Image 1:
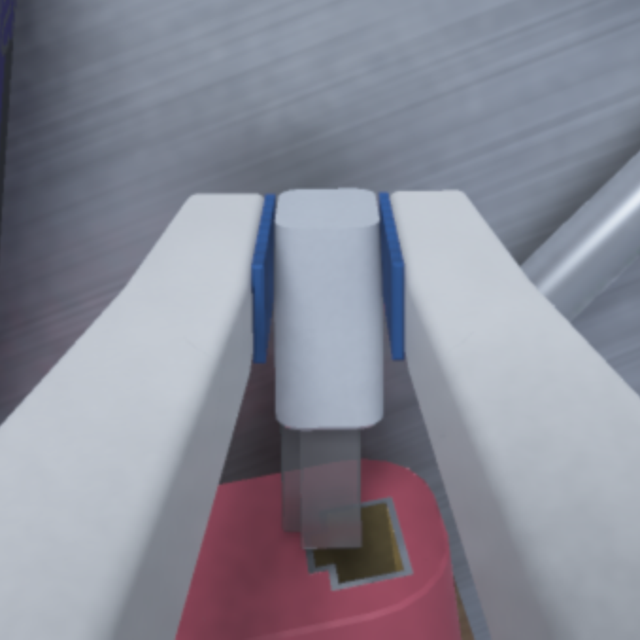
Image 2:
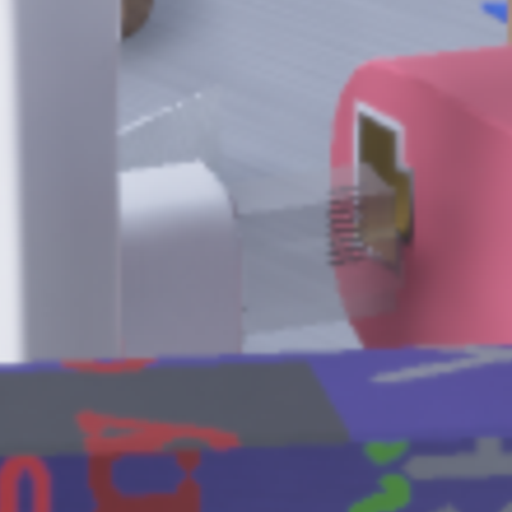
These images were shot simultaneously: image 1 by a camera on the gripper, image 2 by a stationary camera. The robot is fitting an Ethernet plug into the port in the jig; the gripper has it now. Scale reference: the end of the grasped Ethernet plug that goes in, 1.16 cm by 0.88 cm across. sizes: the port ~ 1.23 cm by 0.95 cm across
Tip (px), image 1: [331, 520]
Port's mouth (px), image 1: [363, 541]
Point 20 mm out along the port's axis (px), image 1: [339, 383]
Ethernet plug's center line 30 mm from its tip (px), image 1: [327, 270]
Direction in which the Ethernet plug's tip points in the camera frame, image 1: [0.01, 0.99, 0.15]
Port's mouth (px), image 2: [377, 187]
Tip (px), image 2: [383, 236]
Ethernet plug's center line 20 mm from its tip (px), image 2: [167, 269]
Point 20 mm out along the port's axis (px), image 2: [173, 212]
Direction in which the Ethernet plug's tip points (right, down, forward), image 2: [0.97, -0.12, 0.20]
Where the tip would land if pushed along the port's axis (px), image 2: [394, 235]
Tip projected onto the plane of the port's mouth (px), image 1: [332, 527]

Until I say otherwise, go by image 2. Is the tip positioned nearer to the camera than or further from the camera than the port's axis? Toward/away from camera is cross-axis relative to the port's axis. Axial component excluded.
Nearer

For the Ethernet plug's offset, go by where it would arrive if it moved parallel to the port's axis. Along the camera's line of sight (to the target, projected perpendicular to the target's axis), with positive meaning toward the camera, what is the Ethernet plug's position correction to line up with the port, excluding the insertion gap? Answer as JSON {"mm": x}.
{"mm": -1.8}

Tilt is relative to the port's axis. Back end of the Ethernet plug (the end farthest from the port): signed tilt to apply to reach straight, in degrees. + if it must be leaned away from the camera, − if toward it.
-8.6°

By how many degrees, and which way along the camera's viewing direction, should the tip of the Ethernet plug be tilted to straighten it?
8.6° away from the camera

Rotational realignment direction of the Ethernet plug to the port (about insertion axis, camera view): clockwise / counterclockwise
counterclockwise
